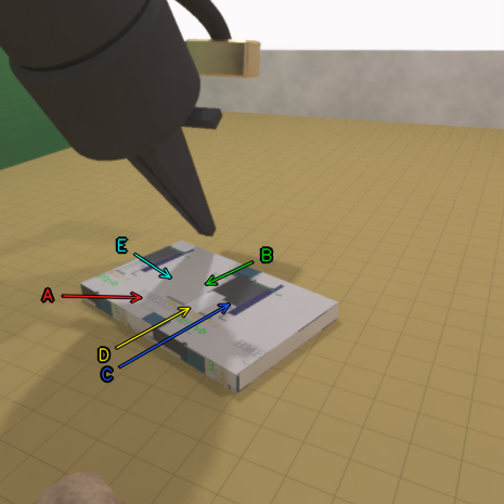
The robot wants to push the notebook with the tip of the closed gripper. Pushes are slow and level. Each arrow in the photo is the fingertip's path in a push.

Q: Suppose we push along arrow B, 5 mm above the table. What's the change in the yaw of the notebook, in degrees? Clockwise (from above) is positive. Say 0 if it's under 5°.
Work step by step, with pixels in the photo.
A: The push goes from (252, 262) to (206, 283).
In the photo, it goes mostly left.
The center of mass is at (203, 300).
The push's line passes above the center of mass.
Pushing left, above the center of mass, turns it counterclockwise.
Answer: -16
